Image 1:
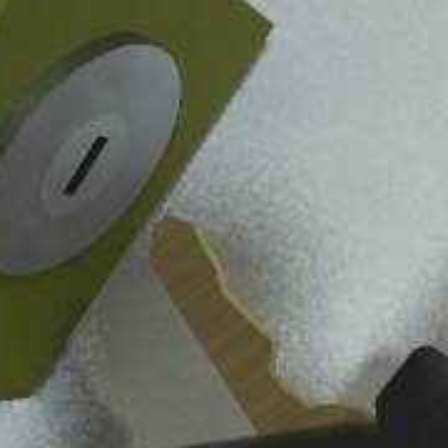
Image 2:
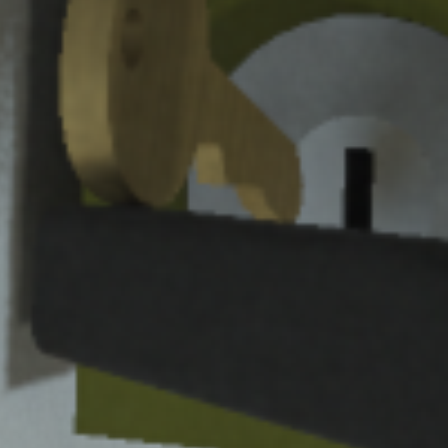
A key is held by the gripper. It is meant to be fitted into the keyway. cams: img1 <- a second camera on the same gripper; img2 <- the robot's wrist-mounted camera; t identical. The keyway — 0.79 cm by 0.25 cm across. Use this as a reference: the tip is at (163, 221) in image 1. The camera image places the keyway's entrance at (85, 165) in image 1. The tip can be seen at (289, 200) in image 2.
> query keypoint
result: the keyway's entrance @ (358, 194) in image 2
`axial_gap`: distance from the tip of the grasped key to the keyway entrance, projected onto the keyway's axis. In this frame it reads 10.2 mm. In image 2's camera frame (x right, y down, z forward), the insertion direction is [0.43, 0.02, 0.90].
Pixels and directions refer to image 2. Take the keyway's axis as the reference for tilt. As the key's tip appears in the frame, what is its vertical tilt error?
Tip tilted down
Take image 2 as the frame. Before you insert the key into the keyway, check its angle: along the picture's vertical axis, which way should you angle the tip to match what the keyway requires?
Up
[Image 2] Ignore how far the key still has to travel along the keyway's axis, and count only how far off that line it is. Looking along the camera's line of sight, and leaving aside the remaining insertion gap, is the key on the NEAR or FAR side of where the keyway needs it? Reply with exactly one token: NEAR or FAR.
FAR
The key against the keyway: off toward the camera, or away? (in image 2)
away
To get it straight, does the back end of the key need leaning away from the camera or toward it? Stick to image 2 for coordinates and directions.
Away from the camera
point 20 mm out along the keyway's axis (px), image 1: (214, 276)
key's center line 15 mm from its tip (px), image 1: (233, 331)
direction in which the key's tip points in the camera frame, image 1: [-0.54, -0.84, 0.04]
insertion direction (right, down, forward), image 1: [-0.74, -0.65, 0.15]
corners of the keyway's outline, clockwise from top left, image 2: (345, 147), (374, 149), (371, 241), (342, 239)
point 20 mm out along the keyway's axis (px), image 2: (288, 205)
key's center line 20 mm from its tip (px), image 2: (213, 131)
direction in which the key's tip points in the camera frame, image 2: [0.40, 0.31, 0.86]
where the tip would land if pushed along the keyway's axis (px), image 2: (324, 195)
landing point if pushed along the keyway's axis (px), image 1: (99, 167)
